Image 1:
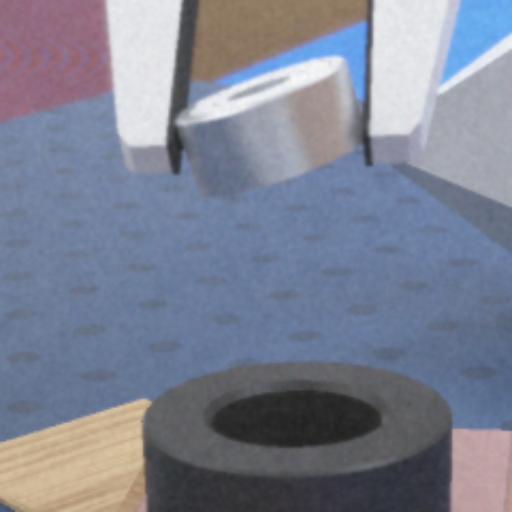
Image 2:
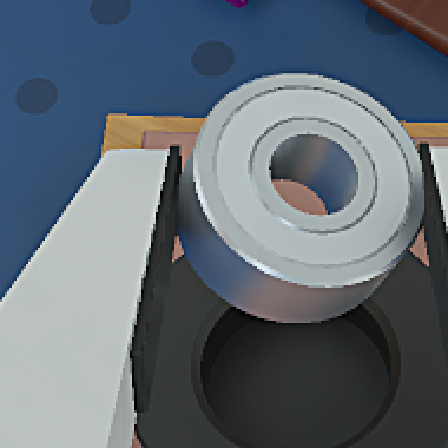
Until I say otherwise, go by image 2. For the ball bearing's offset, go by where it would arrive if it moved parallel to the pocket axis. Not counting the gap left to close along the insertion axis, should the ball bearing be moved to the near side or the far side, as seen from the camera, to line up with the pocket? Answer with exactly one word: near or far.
near
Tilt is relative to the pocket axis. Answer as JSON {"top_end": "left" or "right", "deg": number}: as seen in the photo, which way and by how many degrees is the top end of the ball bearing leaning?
{"top_end": "right", "deg": 17}
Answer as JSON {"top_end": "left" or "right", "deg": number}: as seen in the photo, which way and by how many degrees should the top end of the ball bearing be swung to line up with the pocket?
{"top_end": "left", "deg": 17}
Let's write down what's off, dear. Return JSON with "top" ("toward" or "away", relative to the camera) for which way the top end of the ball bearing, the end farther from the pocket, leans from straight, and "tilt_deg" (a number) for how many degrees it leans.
{"top": "toward", "tilt_deg": 3}
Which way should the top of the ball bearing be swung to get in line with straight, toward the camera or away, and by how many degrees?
Away from the camera, 3°
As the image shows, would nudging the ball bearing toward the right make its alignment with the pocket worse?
Yes
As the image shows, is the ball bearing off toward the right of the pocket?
Yes
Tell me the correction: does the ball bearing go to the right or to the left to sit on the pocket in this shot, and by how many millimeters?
To the left, 1 millimeter
